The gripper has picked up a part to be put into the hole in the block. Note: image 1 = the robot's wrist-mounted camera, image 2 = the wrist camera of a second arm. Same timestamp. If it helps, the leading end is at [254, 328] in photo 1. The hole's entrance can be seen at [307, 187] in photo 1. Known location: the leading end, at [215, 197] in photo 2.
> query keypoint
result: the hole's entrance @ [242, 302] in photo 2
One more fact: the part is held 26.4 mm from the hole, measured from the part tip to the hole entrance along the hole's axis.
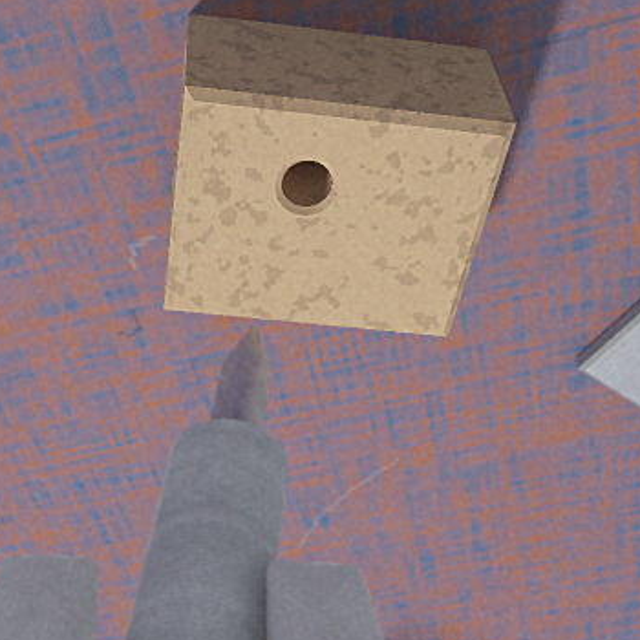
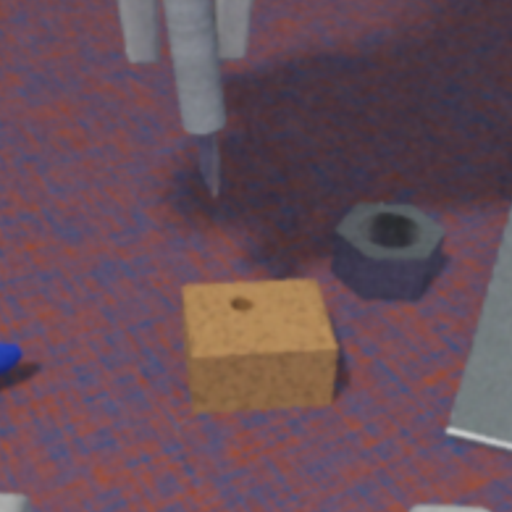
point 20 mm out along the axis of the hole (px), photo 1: [320, 304]
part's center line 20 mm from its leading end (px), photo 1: [222, 496]
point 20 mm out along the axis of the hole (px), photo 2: [244, 226]
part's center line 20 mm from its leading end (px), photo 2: [202, 107]
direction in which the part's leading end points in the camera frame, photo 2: [0.09, 0.69, 0.72]
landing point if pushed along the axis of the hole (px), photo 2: [214, 299]
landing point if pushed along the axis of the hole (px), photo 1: [248, 166]

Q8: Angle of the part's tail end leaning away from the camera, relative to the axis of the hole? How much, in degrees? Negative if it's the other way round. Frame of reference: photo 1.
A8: -2

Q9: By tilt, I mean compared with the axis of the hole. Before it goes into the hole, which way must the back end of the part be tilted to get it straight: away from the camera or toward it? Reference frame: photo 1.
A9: The back end must be tilted 2° away from the camera.

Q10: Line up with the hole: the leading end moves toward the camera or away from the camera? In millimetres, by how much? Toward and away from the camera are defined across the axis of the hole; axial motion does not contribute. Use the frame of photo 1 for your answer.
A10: 2.8 mm away

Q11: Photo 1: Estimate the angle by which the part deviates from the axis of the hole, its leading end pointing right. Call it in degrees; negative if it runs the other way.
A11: 7
